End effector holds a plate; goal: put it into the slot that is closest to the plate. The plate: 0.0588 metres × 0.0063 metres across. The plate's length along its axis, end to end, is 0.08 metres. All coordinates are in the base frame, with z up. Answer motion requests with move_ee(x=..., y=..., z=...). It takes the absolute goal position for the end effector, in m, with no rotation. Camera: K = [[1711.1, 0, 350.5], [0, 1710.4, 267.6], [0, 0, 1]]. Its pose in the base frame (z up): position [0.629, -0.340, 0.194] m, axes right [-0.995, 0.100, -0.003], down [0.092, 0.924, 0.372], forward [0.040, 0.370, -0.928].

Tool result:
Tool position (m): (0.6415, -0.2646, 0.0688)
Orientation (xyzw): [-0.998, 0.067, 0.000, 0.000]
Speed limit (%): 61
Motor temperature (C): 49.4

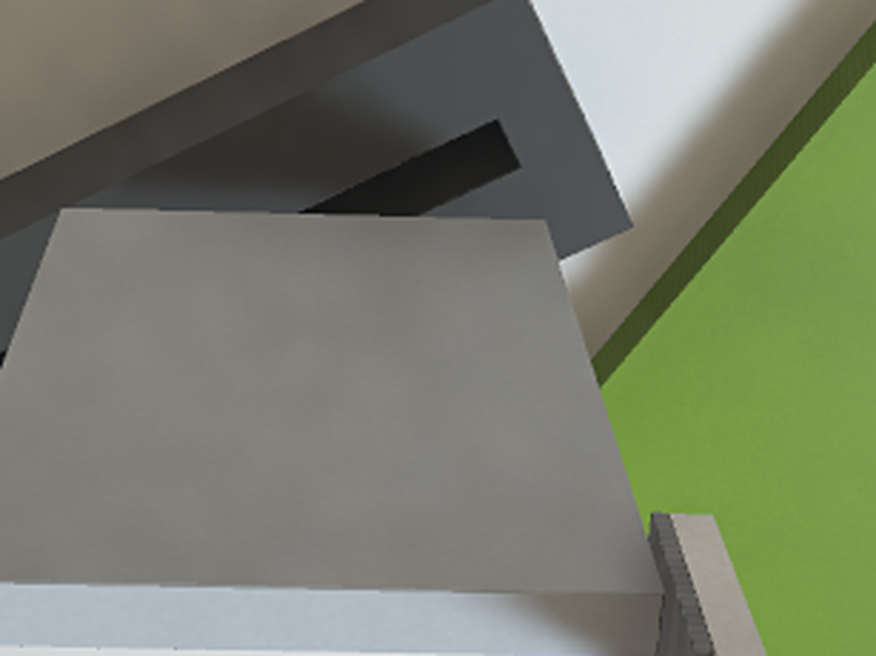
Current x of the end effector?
0.6415
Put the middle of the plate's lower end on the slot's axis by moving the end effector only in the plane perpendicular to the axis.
move_ee(x=0.6430, y=-0.2604, z=0.0688)
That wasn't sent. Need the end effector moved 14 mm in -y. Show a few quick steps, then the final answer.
Now at (0.6415, -0.2646, 0.0688)
Move by (0.0000, -0.0140, 0.0000)
x: 0.6415 + 0.0000 = 0.6415
y: -0.2646 - 0.0140 = -0.2786
z: 0.0688 + 0.0000 = 0.0688
Final answer: move_ee(x=0.6415, y=-0.2786, z=0.0688)
